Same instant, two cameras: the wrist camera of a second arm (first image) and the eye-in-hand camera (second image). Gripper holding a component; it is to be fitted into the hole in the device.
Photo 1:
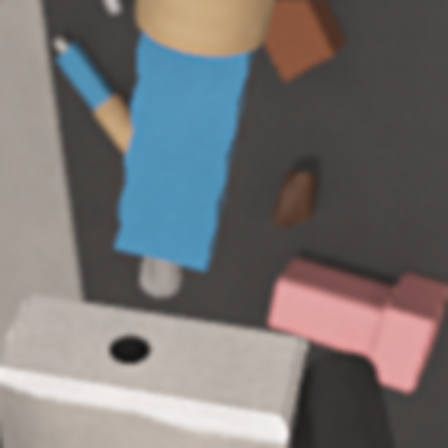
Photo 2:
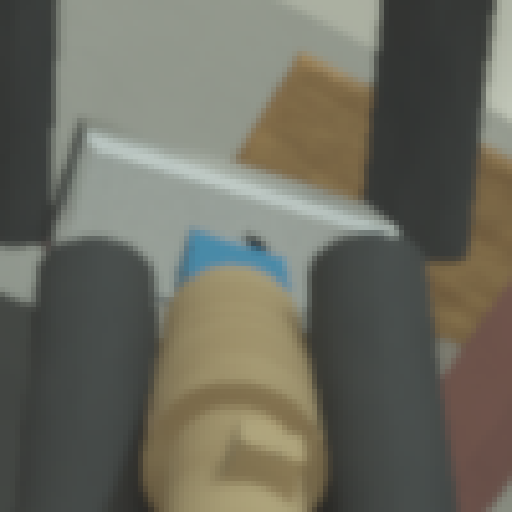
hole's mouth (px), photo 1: (129, 349)
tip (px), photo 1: (159, 284)
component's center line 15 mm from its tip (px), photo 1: (180, 155)
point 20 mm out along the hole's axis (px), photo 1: (124, 201)
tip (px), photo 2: (230, 255)
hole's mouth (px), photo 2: (246, 257)
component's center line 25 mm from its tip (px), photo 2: (231, 324)
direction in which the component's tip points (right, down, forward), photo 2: [0.01, -0.27, 0.96]
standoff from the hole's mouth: 1.16 cm
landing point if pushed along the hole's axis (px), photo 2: (214, 231)
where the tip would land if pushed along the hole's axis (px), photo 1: (160, 365)
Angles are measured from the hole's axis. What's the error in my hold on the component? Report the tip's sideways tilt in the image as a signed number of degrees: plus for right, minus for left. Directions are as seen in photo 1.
-7°
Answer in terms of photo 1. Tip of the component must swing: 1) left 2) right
2
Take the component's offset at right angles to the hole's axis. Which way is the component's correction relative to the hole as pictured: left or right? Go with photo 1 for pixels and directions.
Left
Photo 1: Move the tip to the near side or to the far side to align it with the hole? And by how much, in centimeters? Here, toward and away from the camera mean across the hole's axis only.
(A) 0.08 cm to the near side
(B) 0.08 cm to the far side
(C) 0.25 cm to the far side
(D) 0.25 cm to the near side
C
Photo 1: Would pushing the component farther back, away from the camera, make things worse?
No
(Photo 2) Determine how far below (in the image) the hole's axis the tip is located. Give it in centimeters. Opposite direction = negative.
-0.27
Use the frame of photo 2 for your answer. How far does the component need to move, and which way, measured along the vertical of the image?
2.7 mm toward the bottom
